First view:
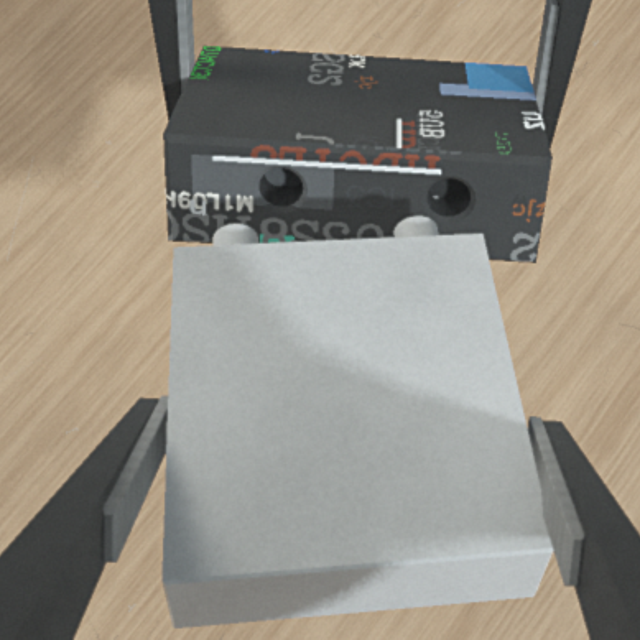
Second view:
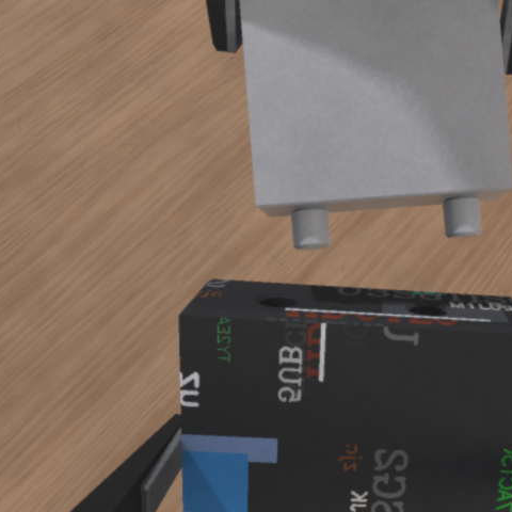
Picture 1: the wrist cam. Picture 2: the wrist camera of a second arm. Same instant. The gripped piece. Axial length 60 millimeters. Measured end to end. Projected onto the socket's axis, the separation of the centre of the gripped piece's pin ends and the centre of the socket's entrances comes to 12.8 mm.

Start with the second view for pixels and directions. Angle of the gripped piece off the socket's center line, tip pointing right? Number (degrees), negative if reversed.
+8

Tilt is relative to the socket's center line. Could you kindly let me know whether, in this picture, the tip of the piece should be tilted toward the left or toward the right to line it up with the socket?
The tip should be tilted toward the left.

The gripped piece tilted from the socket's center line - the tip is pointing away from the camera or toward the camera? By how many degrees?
Toward, 18 degrees

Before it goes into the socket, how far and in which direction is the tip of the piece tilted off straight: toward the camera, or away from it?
18° toward the camera

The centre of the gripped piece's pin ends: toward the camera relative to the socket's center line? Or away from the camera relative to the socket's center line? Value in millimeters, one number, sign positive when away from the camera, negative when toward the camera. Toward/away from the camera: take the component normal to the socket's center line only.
+0.4

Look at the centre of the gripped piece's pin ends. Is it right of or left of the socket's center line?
Right

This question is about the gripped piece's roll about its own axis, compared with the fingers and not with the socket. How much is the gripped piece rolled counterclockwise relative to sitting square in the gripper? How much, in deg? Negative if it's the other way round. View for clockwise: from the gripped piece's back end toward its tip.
0

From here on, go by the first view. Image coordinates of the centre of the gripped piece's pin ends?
(326, 232)

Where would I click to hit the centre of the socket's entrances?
(364, 194)

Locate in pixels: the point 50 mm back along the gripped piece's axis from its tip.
(353, 518)

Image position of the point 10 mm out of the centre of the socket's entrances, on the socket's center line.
(363, 223)

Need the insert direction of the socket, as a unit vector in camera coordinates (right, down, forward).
[0.01, -0.48, 0.88]

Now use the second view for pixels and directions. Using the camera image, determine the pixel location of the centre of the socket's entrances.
(354, 304)

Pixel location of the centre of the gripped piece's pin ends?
(388, 242)

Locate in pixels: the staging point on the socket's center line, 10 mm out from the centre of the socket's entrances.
(357, 255)

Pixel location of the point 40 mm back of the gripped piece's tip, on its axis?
(371, 39)

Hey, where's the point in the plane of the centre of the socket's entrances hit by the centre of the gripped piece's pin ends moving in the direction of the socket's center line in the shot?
(384, 305)

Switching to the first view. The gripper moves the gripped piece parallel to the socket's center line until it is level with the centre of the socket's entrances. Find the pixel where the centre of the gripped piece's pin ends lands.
(330, 194)
